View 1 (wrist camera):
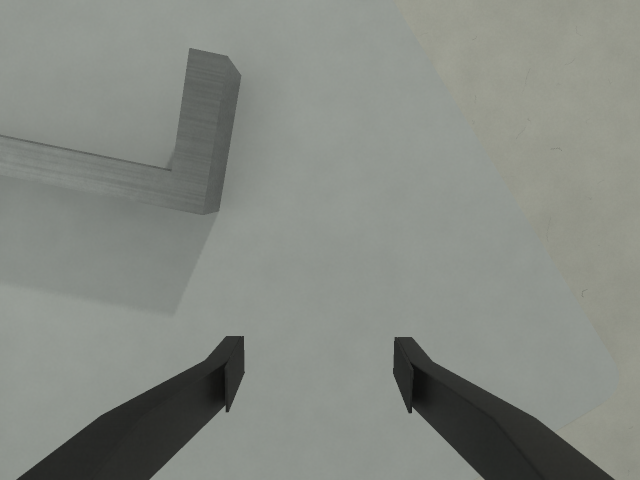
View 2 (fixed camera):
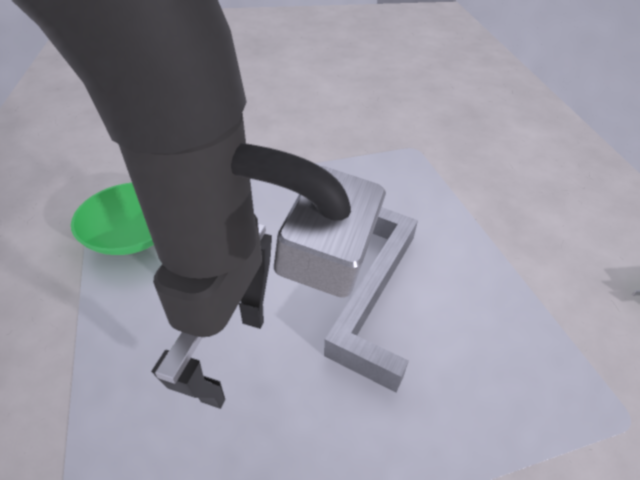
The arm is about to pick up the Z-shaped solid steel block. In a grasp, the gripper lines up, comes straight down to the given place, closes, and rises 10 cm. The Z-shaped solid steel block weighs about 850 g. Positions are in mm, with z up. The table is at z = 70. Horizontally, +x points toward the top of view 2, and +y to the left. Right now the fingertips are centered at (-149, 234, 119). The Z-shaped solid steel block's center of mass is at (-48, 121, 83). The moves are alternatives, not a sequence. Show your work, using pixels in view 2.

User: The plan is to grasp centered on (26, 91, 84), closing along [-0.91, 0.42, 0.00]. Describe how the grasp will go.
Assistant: Open fingertips: (389, 244) and (406, 210)
Their height above the table: 14 mm
Way in: a finger hits the Z-shaped solid steel block at (397, 238).
Answer: A finger hits the Z-shaped solid steel block on the way in.

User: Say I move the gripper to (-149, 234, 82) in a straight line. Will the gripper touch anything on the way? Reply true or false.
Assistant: Path of the gripper's tip: (234, 359) to (240, 383)
Height above the table: 49 mm to 12 mm
Nothing is in the way.
Answer: false
